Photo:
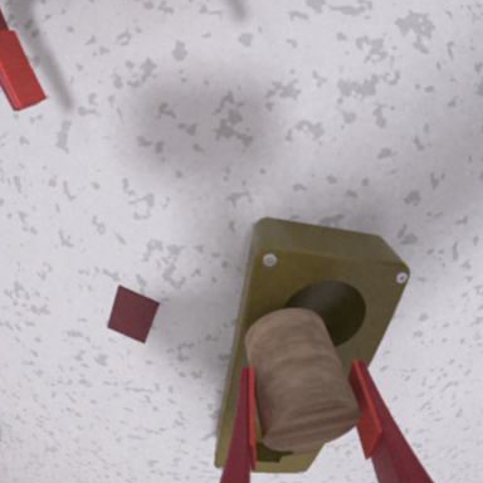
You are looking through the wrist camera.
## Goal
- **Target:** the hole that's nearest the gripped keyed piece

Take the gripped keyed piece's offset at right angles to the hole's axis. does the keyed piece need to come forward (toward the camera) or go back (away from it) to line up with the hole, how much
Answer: forward, 2 mm
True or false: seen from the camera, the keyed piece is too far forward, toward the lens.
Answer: False
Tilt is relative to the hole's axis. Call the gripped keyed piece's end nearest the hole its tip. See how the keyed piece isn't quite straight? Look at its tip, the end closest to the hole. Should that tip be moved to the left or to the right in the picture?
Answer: Right
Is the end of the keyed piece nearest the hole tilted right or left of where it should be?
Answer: left
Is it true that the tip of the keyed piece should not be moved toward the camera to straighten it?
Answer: Yes
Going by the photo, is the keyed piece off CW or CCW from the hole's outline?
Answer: It's off 11° CCW.
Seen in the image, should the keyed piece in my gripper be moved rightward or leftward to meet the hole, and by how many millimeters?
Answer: Rightward, 17 mm
